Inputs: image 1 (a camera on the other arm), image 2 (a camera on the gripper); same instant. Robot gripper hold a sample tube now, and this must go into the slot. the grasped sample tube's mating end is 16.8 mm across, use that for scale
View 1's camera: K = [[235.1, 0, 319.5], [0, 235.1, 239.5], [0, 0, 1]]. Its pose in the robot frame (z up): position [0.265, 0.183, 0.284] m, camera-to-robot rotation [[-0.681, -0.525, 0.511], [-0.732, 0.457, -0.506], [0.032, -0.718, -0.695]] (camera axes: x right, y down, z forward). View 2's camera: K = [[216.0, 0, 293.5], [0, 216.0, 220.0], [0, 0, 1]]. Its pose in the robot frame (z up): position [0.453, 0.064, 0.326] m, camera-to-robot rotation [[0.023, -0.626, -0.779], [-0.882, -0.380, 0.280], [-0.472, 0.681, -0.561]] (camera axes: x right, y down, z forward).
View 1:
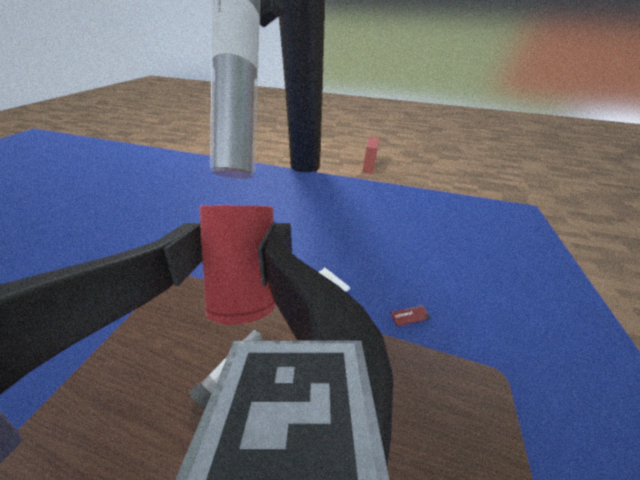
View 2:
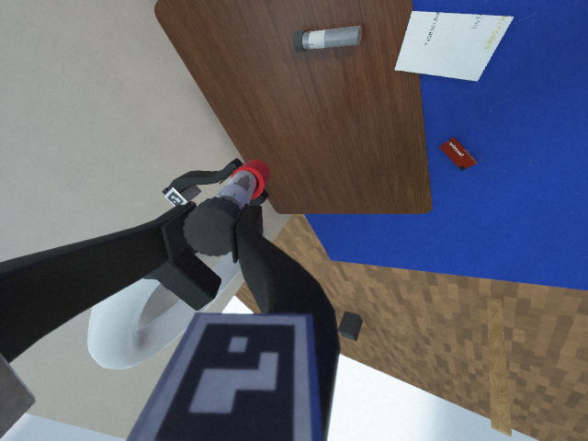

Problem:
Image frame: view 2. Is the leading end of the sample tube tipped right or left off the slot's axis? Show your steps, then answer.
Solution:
Leading end at (244, 181)
50 mm back along its center line: (229, 205)
If it were straight, that would be at (223, 205)
The difference has a component of 6.7 px right
At about 1.97 px/mm, that's 6.7 / 1.97 = 3.4 mm
Its rear end leans asin(3.4 / 50) = 4° that way, so its leading end points left
Answer: Left
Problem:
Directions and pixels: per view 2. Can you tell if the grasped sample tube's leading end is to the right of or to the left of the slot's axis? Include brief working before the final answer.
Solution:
Leading end at (244, 181), slot at (247, 183)
Gap along the axis ≈ 12.5 mm
Pushed straight in, it lands at (248, 178)
Its miss has a component of 1.6 px right
Scale that way ≈ 1.29 px/mm
Offset = 1.6 / 1.29 = 1.2 mm
Answer: Right
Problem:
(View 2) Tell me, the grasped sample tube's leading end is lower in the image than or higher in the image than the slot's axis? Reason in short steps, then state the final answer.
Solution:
Leading end at (244, 181), slot at (247, 183)
Gap along the axis ≈ 12.5 mm
Pushed straight in, it lands at (248, 178)
Its miss has a component of 5.8 px toward the top of the picture
Scale that way ≈ 1.28 px/mm
Offset = 5.8 / 1.28 = 4.5 mm
Answer: Higher
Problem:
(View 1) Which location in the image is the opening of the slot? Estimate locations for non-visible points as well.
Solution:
(238, 206)
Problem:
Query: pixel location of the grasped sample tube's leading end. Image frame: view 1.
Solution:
(233, 174)
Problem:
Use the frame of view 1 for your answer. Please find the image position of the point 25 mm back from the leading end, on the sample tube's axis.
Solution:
(234, 109)
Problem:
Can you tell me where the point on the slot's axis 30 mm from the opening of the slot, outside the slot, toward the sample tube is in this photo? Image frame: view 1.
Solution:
(234, 124)
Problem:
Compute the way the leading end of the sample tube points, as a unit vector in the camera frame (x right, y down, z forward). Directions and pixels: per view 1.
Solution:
[-0.04, 1.00, 0.06]
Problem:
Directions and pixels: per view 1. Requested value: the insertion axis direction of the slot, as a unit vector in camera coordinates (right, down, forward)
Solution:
[0.00, 0.99, 0.11]
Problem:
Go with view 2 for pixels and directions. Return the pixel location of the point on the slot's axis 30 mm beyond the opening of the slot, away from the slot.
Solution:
(237, 195)
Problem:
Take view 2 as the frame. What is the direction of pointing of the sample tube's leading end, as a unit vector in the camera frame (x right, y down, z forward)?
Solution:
[-0.06, -0.40, 0.91]
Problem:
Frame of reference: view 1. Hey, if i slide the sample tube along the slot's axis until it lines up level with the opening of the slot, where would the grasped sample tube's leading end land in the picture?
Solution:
(234, 206)
